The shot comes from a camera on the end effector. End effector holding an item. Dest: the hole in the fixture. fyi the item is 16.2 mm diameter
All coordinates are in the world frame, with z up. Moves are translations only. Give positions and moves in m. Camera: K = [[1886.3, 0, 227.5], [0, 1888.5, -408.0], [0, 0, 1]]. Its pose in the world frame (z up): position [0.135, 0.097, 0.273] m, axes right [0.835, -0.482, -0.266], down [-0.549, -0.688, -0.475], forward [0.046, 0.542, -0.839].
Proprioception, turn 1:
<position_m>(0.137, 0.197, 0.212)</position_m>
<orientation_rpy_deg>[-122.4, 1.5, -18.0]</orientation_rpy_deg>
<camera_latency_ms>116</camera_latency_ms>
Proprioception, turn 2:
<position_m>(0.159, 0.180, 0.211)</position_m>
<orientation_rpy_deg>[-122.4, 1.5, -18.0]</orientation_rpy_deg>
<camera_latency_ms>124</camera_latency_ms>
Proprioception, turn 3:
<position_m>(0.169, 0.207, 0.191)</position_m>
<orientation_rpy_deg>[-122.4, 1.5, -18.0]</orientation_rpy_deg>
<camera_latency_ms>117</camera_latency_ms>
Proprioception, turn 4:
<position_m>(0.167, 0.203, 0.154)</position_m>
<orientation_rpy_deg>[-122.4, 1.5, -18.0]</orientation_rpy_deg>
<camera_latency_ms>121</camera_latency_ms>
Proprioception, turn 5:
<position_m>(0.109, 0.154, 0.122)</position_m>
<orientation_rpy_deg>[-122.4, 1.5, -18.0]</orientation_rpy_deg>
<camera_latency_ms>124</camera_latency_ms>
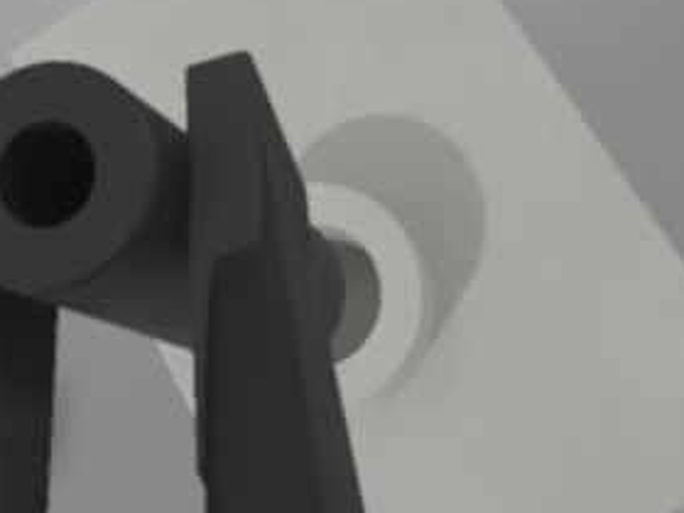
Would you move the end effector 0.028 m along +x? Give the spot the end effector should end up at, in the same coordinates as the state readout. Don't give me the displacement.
(0.137, 0.154, 0.122)

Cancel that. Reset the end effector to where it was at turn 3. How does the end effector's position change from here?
(0.060, 0.053, 0.069)

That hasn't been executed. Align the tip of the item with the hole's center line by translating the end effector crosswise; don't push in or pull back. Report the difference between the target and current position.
(0.000, 0.006, 0.000)
